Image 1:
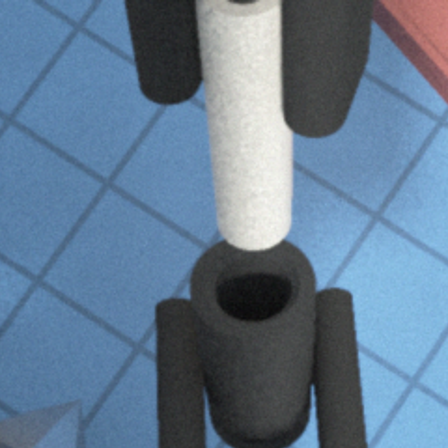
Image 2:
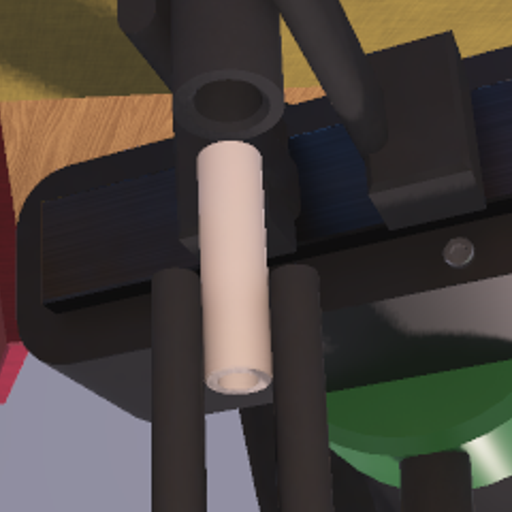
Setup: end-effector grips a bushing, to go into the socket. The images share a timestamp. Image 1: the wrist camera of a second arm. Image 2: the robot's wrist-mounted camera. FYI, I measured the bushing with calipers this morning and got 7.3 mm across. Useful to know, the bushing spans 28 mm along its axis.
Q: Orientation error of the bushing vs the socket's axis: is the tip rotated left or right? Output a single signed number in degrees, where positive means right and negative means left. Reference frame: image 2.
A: 0
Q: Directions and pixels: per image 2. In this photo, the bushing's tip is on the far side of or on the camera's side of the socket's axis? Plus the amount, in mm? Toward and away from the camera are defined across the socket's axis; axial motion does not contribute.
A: camera's side, 1.7 mm
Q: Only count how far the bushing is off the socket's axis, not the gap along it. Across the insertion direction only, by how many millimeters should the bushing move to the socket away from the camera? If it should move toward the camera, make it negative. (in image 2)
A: +1.7 mm
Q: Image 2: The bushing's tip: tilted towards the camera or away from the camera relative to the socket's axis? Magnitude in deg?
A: 0 degrees
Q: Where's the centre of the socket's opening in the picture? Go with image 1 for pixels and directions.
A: [252, 284]
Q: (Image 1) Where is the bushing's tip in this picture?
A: [254, 219]
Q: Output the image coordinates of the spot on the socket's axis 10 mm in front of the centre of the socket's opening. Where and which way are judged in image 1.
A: [249, 224]
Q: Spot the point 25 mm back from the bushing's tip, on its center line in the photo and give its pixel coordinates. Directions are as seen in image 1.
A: [245, 11]
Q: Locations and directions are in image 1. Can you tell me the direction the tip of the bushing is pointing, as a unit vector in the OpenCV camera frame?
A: [0.03, 0.42, 0.91]
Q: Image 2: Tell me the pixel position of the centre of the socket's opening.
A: [228, 106]
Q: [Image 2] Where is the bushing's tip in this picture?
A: [229, 159]
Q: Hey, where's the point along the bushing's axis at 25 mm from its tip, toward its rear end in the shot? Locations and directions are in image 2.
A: [237, 358]
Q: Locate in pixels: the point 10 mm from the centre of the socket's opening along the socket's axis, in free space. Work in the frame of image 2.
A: [230, 178]
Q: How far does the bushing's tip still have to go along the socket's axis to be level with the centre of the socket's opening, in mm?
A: 8.7 mm
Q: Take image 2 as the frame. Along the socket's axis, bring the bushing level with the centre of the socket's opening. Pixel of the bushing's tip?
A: [227, 97]
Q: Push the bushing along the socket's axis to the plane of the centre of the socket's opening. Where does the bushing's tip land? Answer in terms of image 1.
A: [256, 271]
